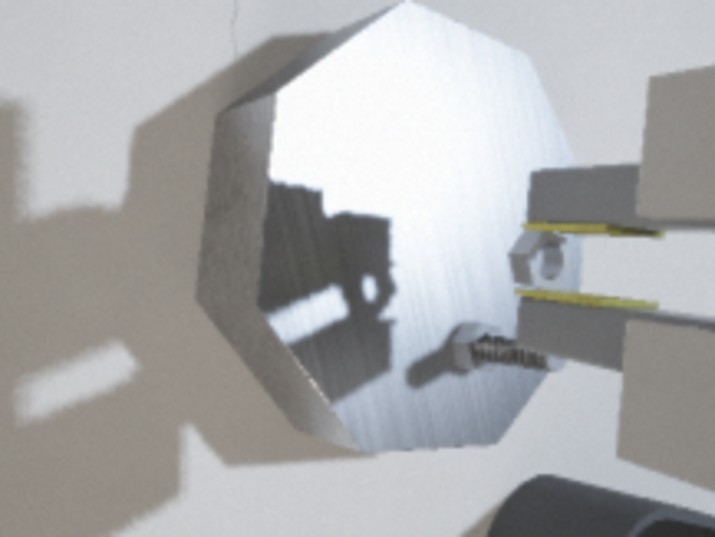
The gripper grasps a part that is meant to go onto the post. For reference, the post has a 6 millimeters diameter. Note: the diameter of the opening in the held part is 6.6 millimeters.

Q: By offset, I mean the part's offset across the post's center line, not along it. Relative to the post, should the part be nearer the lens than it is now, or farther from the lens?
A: Farther
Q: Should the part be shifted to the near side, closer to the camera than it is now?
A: No
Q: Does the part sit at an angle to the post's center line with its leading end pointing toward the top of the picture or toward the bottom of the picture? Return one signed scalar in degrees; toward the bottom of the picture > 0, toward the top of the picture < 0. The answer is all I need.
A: -4
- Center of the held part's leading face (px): x=529, y=259
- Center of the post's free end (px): x=558, y=356
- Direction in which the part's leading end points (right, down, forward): [-0.56, -0.06, 0.82]
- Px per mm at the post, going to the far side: 3.4
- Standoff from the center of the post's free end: 1 mm
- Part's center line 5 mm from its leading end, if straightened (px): x=551, y=259
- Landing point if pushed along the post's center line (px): x=525, y=259
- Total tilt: 6 deg
